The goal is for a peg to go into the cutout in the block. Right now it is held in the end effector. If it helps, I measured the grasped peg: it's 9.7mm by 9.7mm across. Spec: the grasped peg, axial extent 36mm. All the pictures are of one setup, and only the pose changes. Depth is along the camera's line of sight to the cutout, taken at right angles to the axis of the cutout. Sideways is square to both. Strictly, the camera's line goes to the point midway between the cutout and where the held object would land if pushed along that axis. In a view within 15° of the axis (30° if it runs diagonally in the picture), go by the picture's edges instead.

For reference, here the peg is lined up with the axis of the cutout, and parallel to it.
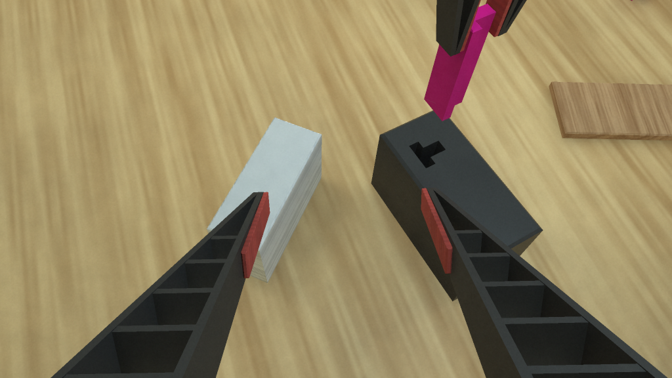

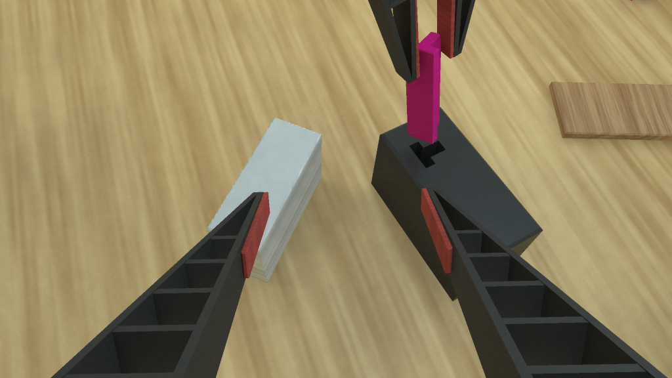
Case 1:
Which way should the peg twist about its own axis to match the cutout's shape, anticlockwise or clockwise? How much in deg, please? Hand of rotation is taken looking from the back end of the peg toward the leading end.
Clockwise, 23°

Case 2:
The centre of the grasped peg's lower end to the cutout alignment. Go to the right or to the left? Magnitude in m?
Right, 0.0029 m

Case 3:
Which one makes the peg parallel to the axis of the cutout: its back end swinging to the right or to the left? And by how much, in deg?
Right, 13°

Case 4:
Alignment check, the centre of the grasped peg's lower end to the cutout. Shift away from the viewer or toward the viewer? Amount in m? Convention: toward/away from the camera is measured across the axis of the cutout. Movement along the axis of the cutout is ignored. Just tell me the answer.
Toward, 0.0026 m
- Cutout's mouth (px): (429, 151)
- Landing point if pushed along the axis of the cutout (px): (423, 142)

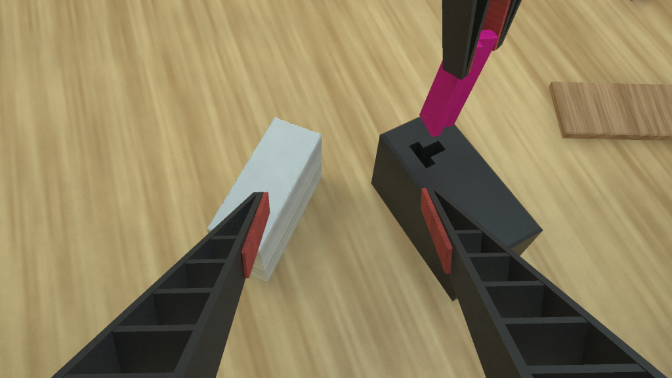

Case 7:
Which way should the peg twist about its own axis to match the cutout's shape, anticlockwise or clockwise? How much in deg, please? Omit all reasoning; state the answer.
Anticlockwise, 11°

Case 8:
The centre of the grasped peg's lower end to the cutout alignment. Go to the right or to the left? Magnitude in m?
Right, 0.0003 m

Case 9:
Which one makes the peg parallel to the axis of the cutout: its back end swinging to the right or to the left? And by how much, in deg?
Left, 5°

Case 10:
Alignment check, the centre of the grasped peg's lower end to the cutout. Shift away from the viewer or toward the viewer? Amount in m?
Toward, 0.0003 m
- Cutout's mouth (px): (429, 151)
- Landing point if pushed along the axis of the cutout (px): (429, 150)

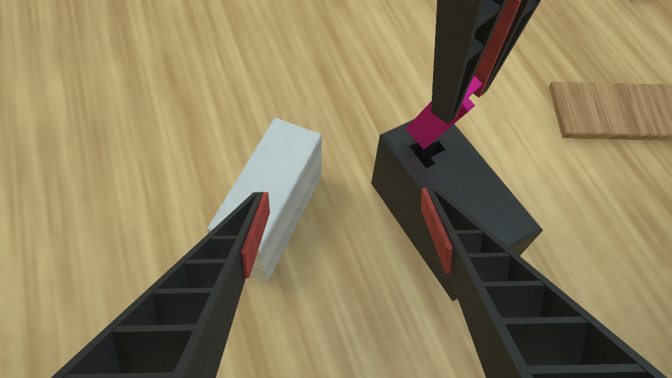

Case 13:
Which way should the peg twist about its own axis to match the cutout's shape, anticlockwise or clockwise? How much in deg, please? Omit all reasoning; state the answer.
Clockwise, 14°

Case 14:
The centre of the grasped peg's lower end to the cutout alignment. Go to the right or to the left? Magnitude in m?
Right, 0.0041 m

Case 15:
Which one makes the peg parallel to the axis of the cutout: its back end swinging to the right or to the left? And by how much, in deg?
Left, 14°

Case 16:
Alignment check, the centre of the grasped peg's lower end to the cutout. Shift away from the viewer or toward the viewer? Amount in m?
Toward, 0.0042 m
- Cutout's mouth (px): (429, 151)
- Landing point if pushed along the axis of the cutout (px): (421, 138)

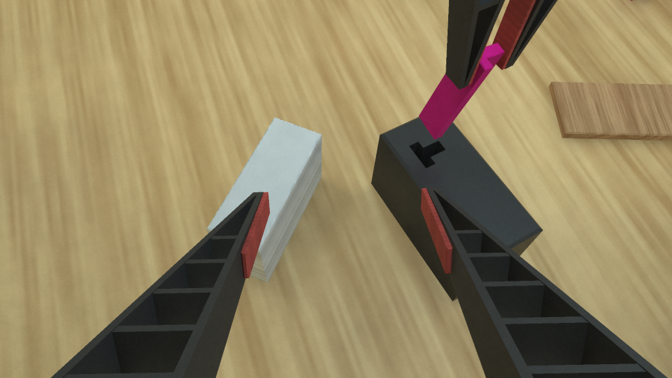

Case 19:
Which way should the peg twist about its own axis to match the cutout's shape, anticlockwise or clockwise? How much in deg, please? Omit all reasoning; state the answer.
0°

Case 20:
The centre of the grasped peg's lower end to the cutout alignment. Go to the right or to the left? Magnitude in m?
Right, 0.0005 m

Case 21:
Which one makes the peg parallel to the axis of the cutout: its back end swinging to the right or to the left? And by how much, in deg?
Left, 11°

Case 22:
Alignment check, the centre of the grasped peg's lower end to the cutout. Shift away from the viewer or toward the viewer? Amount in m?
Toward, 0.0014 m
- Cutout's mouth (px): (429, 151)
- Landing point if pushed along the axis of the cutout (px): (429, 147)

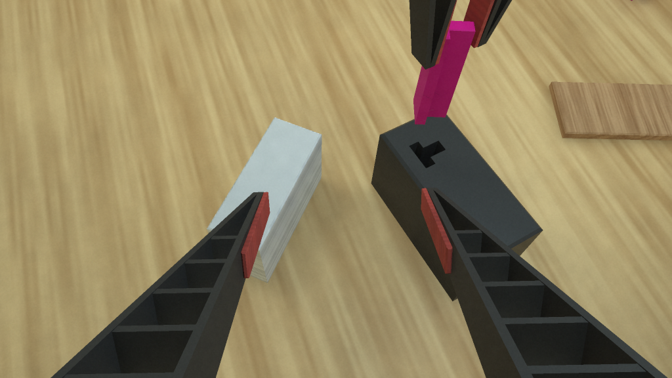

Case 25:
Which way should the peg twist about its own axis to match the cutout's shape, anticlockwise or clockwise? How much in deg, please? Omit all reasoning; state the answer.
Anticlockwise, 31°

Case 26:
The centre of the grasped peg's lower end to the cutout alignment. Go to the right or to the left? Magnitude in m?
Right, 0.0040 m

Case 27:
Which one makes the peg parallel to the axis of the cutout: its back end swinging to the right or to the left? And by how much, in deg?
0°

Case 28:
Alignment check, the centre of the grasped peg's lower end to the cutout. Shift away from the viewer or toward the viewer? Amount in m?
Away, 0.0021 m
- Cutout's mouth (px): (429, 151)
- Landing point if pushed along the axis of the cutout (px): (417, 152)

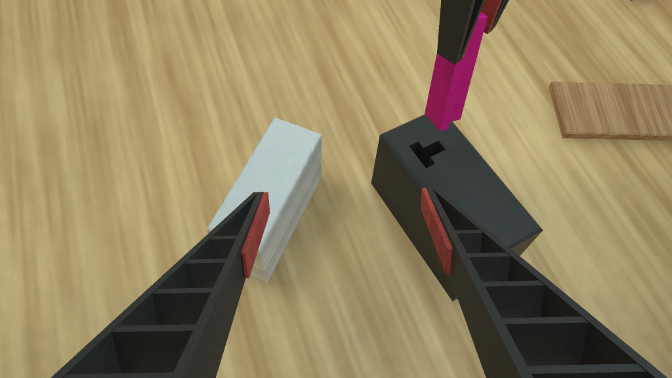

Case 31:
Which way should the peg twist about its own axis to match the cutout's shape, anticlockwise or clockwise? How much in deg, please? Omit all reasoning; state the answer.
Anticlockwise, 7°

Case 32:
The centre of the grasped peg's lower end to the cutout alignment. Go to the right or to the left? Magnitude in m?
Left, 0.0013 m

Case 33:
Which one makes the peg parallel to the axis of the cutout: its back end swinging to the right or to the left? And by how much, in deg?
Right, 5°

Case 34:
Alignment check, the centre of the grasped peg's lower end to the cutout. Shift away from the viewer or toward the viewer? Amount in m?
Toward, 0.0016 m
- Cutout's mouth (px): (429, 151)
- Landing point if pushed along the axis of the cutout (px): (434, 148)

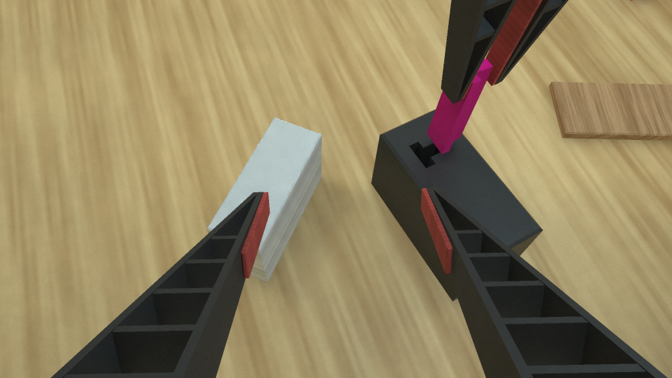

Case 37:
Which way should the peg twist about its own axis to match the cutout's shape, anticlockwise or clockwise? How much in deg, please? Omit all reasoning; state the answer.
Anticlockwise, 3°

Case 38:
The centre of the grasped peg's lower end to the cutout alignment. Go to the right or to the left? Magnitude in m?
Left, 0.0038 m

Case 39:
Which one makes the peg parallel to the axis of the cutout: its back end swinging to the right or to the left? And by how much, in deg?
Left, 2°

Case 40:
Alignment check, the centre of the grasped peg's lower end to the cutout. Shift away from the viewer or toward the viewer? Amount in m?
Toward, 0.0047 m
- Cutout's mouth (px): (429, 151)
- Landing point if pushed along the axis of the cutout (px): (443, 144)
